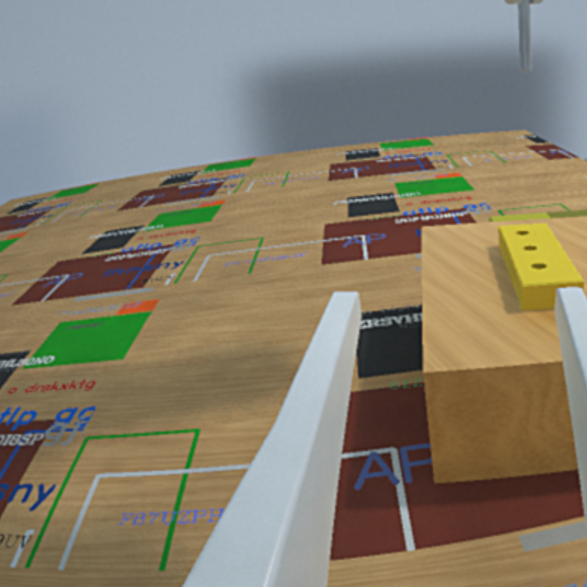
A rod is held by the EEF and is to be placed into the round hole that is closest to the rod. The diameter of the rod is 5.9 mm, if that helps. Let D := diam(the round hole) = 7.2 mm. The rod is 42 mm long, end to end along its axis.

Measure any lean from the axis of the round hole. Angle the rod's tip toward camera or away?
away

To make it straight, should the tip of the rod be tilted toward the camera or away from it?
The tip should be tilted 6° away from the camera.

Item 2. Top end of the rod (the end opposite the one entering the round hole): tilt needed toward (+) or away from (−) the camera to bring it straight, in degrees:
6°

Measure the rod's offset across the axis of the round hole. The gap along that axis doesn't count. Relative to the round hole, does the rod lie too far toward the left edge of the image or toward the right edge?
It lies too far toward the right edge.

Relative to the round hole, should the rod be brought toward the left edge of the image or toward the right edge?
It should be brought toward the left edge.

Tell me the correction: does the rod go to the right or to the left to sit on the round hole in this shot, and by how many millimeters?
To the left, 4 millimeters
